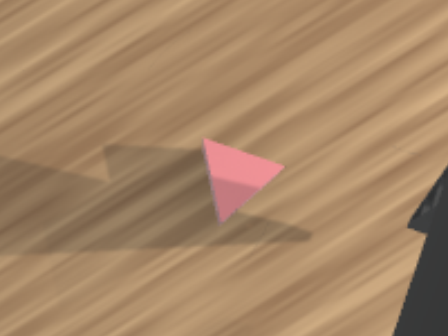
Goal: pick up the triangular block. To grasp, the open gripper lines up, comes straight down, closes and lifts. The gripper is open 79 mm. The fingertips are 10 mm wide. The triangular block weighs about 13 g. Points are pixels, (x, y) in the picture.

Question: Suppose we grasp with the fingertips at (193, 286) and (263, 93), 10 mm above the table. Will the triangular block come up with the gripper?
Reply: Yes.
